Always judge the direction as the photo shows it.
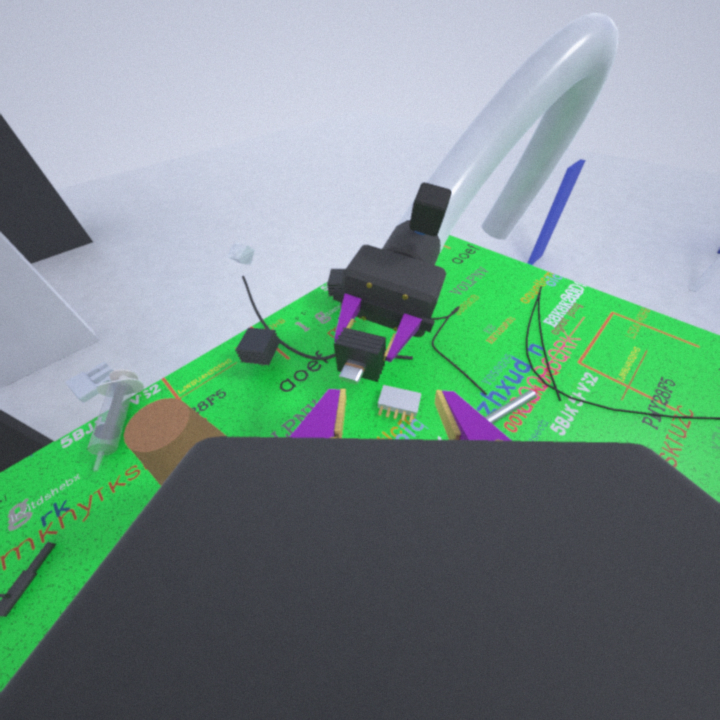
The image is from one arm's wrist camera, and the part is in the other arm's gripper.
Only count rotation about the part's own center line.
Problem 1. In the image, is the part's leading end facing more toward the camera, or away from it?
toward
